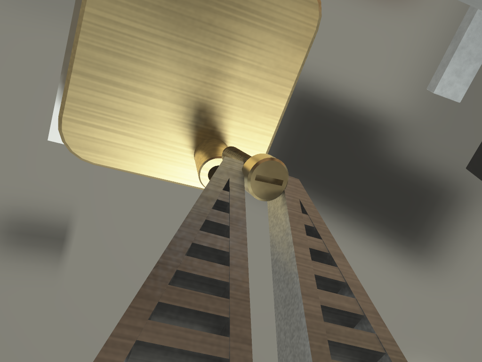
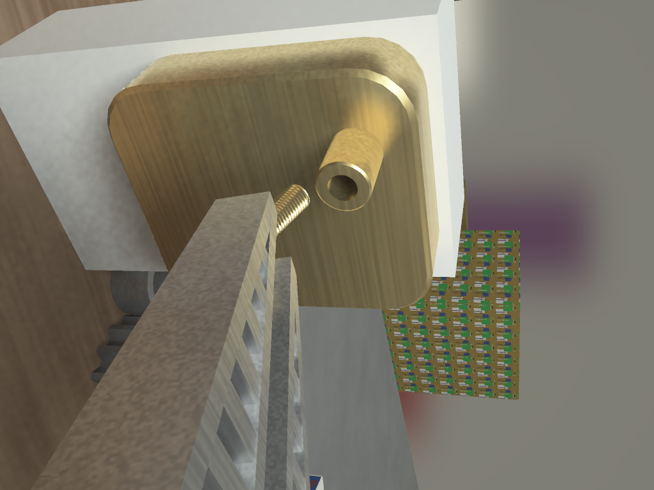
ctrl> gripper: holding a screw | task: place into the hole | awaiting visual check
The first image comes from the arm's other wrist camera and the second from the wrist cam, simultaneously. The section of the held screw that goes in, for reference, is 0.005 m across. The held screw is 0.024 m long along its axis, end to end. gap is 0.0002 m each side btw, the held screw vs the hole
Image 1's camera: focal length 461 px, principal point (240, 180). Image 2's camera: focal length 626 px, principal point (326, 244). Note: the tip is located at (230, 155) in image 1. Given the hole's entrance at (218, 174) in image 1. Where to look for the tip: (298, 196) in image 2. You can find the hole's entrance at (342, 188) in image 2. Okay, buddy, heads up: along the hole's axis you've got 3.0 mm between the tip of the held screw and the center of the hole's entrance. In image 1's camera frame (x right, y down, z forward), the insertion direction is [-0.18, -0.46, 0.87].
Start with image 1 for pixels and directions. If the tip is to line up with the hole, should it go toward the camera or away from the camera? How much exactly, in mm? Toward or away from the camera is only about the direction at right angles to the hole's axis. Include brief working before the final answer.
Image 1: tip at (230, 155), hole at (218, 174)
Image 2: tip at (298, 196), hole at (342, 188)
Let g be the gap along the axis, d the offset away from image 1's camera, and s the offset to the right in image 1
s ≈ 4.7 mm
In image 1 it looks -3.8 mm out along the axis: 0.46 g + 0.88 d - 0.04 s = -3.8
In image 2 it looks 4.2 mm out along the axis: 0.58 g - 0.72 d - 0.37 s = 4.2
Solving: g = 3.1 mm, d = -5.7 mm
Answer: away, 5.7 mm
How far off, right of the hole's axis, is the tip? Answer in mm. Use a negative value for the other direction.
4.7
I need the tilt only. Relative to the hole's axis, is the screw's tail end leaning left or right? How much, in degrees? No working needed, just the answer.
right, 13°
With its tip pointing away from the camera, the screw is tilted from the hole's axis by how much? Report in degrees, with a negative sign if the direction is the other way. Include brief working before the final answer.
Tip at (230, 155)
20 mm back along its center line: (261, 174)
If it were straight, that would be at (245, 192)
The difference has a component of 9.9 px toward the camera
At about 3.98 px/mm, that's 9.9 / 3.98 = 2.5 mm
Its tail end leans asin(2.5 / 20) = 7° that way, so its tip points away from the camera
Answer: 7
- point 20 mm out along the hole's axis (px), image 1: (229, 213)
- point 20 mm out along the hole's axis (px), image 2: (315, 259)
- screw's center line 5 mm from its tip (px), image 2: (283, 209)
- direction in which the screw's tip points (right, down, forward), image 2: [0.47, -0.51, 0.72]
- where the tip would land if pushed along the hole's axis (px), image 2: (302, 187)
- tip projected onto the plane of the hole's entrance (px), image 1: (228, 150)
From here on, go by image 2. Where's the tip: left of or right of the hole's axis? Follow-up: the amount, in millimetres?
left, 6.6 mm
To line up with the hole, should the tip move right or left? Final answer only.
right
